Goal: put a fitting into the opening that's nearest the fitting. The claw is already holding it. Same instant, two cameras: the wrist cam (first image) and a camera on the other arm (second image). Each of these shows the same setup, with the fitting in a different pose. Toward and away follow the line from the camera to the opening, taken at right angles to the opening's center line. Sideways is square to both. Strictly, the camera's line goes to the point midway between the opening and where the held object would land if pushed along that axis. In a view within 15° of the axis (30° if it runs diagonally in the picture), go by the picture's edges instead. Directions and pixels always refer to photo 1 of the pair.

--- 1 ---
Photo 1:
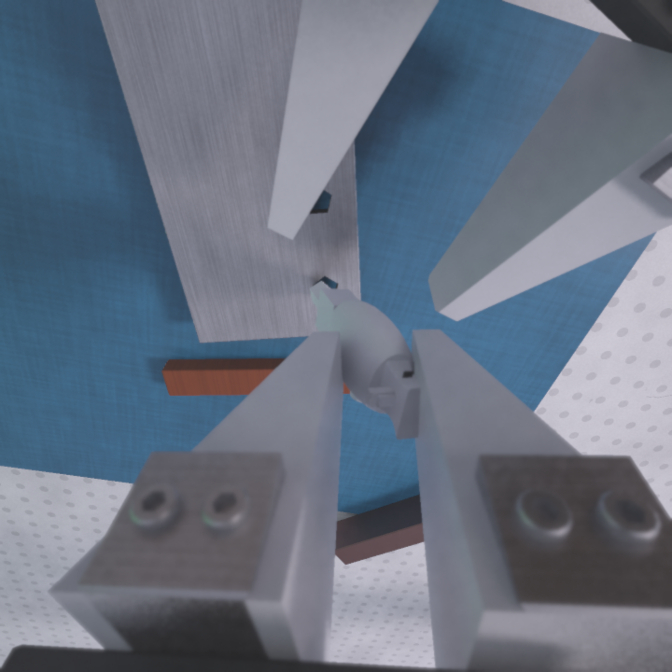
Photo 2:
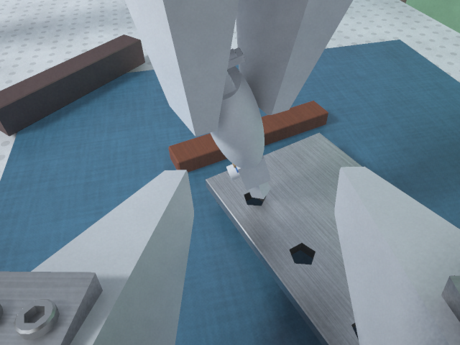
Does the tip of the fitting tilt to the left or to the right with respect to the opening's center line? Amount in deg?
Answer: 17° left
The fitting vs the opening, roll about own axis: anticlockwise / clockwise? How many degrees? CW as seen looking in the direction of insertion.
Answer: 14° clockwise
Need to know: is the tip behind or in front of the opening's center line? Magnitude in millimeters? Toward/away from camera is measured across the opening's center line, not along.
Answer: 0.2 mm in front
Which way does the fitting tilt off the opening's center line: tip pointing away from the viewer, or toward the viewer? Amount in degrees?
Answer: 7° away
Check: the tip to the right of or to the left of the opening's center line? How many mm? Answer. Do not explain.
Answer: 2.2 mm left
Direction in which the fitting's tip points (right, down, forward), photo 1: [-0.31, -0.44, 0.84]
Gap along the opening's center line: 3.6 mm

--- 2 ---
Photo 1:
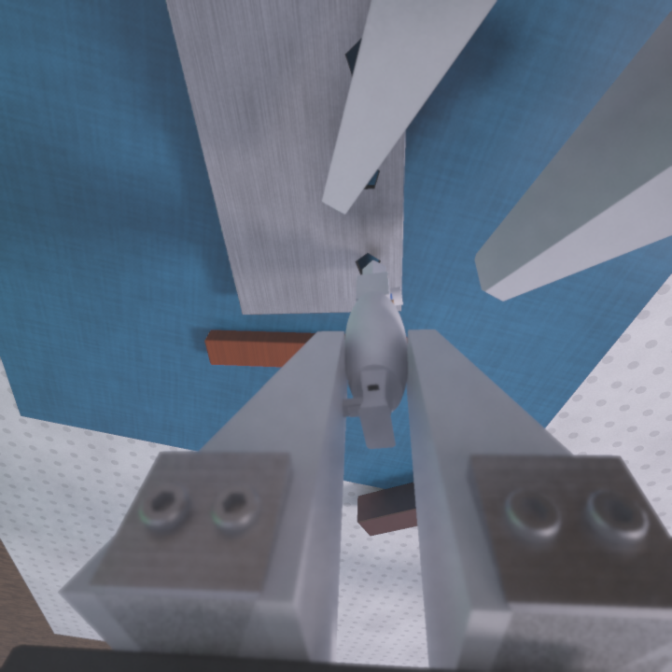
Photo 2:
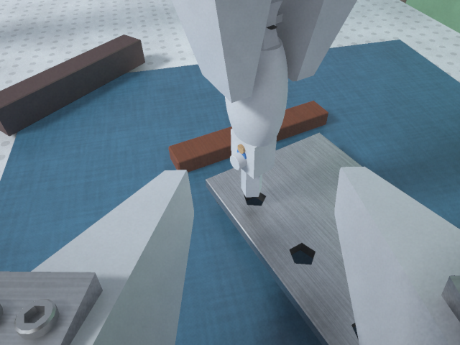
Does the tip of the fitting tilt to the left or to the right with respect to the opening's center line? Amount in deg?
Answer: 0°
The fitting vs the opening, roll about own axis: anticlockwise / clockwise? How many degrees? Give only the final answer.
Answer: 7° anticlockwise
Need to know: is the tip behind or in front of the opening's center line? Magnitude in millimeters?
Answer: 1.1 mm in front
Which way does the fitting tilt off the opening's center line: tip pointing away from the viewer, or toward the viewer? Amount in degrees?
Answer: 0°
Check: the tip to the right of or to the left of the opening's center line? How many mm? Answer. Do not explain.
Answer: 2.5 mm right
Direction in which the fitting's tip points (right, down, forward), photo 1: [0.06, -0.58, 0.81]
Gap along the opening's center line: 6.8 mm

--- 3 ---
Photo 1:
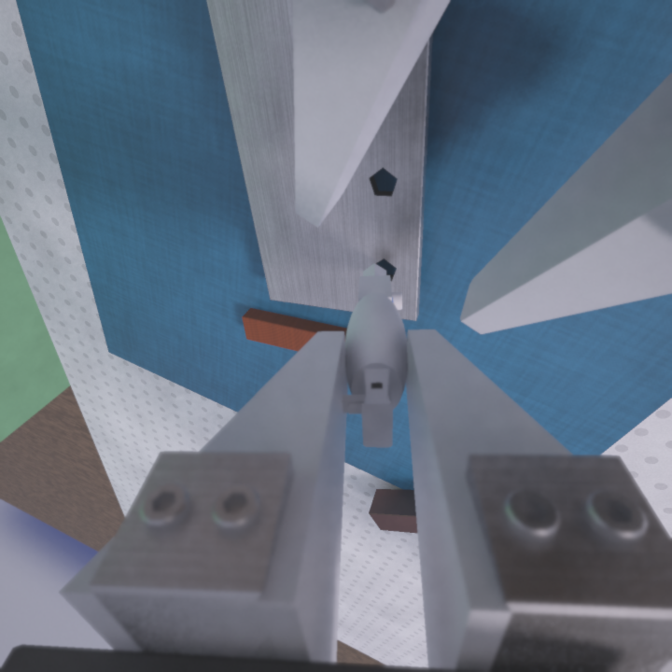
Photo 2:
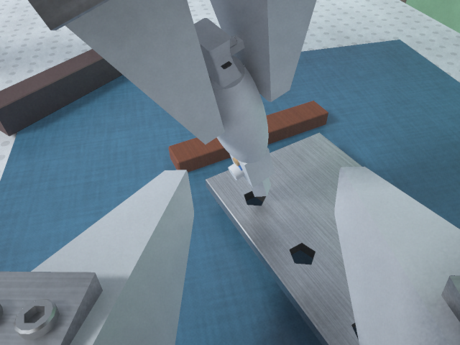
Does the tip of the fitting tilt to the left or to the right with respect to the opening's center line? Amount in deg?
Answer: 14° left
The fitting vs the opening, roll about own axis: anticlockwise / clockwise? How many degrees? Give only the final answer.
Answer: 0°
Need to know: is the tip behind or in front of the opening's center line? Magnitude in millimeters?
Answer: 0.6 mm in front
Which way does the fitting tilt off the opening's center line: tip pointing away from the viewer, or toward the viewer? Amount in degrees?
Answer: 11° away
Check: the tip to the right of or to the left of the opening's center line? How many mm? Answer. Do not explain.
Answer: 2.4 mm left
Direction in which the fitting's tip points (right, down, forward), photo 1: [0.07, -0.56, 0.82]
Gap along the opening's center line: 5.9 mm
